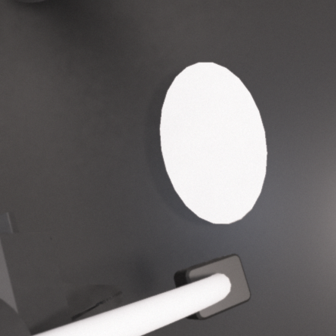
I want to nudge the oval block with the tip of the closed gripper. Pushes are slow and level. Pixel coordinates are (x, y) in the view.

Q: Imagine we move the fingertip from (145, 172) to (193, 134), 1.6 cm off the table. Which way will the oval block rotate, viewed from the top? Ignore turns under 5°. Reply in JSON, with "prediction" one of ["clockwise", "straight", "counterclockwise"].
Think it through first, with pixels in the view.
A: In the view, it goes mostly right.
The center of mass is at (214, 143).
The push's line passes above the center of mass.
Pushing right, above the center of mass, turns it clockwise.
Answer: {"prediction": "clockwise"}
